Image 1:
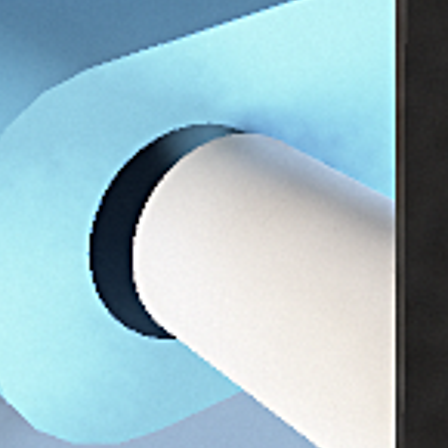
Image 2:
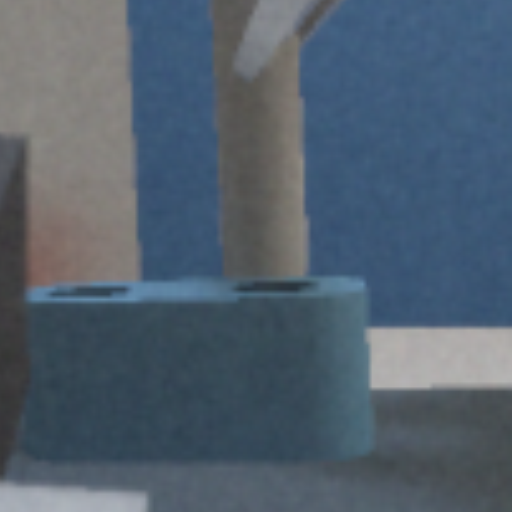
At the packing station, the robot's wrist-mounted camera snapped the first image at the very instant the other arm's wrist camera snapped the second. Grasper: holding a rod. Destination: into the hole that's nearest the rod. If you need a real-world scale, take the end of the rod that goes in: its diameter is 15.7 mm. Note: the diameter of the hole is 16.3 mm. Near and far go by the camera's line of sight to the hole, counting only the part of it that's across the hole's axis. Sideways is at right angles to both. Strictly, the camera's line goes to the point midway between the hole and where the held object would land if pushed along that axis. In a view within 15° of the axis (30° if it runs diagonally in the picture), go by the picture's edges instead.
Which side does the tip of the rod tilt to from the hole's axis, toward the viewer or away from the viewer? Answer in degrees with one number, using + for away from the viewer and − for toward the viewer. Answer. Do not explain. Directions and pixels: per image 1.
0
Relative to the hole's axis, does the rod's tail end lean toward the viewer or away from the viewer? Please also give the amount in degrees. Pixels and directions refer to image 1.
0 degrees
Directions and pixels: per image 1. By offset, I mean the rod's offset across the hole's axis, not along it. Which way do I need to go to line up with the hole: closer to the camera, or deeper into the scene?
Closer to the camera.
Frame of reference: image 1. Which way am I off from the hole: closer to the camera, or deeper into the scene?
Deeper into the scene.
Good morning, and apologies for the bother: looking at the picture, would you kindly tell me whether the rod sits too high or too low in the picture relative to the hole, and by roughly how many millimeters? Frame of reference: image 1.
Too high, by 1 mm
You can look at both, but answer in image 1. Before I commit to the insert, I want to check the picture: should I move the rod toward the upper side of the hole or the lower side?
Move it toward the lower side in the picture.
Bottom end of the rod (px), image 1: [230, 238]
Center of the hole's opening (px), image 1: [191, 232]
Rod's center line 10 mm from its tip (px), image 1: [307, 287]
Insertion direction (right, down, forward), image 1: [-0.59, -0.27, 0.76]
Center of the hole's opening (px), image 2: [275, 286]
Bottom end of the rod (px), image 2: [265, 274]
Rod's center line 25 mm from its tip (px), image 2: [259, 139]
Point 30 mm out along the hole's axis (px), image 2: [268, 124]
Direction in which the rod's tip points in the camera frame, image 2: [0.05, 1.00, 0.04]
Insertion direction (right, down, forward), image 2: [0.05, 1.00, 0.04]
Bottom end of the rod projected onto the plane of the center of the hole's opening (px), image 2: [265, 286]
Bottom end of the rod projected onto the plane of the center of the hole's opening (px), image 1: [214, 228]
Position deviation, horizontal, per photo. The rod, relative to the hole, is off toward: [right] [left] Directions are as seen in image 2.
Left
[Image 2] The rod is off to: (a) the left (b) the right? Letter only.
a
